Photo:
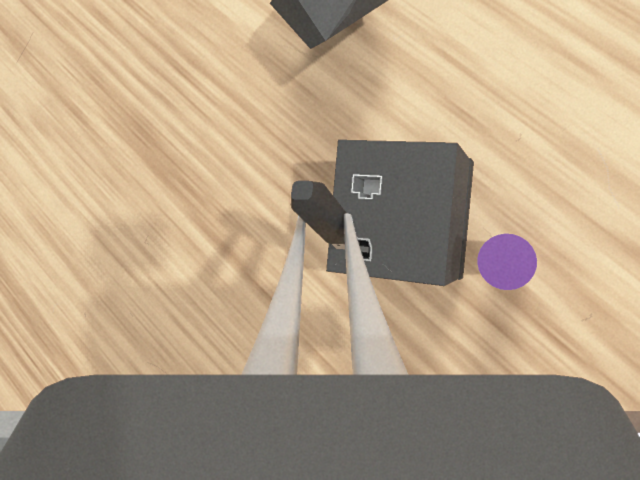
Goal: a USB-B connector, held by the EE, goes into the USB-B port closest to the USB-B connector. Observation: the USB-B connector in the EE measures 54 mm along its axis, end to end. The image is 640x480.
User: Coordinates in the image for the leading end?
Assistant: x=347, y=240

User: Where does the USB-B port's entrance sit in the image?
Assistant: x=360, y=249

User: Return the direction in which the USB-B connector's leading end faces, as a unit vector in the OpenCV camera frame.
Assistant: [0.30, 0.30, 0.91]

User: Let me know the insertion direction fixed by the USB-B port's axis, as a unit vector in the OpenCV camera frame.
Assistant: [0.37, 0.02, 0.93]

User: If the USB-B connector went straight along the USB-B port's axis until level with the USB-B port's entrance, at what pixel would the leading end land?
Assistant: x=360, y=240

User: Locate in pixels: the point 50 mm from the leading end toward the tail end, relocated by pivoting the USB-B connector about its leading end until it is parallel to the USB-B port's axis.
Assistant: x=294, y=240

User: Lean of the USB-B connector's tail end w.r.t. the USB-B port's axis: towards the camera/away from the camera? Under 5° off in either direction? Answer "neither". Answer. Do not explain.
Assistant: neither

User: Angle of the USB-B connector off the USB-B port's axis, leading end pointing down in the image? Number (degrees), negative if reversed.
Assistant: 16

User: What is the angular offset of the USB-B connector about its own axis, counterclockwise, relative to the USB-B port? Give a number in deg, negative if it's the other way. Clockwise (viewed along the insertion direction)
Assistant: 4
